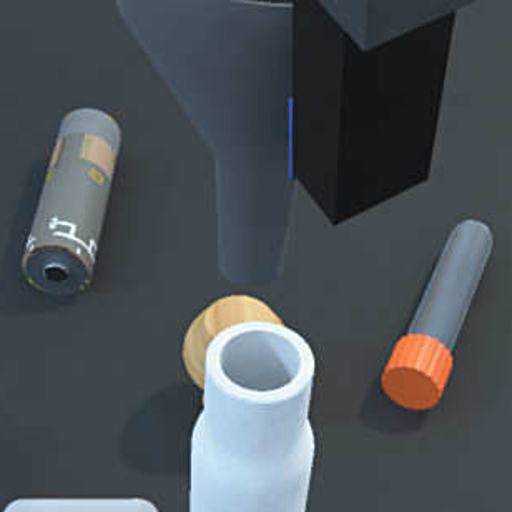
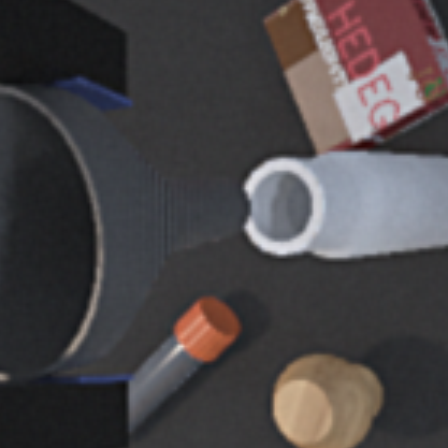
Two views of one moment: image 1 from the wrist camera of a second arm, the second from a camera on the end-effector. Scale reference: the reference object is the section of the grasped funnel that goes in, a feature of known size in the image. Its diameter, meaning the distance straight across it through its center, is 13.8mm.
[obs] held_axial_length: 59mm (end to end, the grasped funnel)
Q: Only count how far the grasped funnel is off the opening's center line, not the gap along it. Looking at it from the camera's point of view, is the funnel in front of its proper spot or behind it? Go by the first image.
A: front
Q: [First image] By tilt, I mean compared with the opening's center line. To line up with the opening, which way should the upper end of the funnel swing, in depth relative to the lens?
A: Toward the lens
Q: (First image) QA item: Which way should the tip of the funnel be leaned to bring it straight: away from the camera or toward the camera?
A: The tip should be leaned 4° away from the camera.
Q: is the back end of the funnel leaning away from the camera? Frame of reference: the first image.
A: yes
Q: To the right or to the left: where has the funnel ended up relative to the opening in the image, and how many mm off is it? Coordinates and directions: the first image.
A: To the left, 3.1 mm
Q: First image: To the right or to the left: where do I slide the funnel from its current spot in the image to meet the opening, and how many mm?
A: To the right, 3.1 mm
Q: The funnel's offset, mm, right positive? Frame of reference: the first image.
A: -3.1 mm
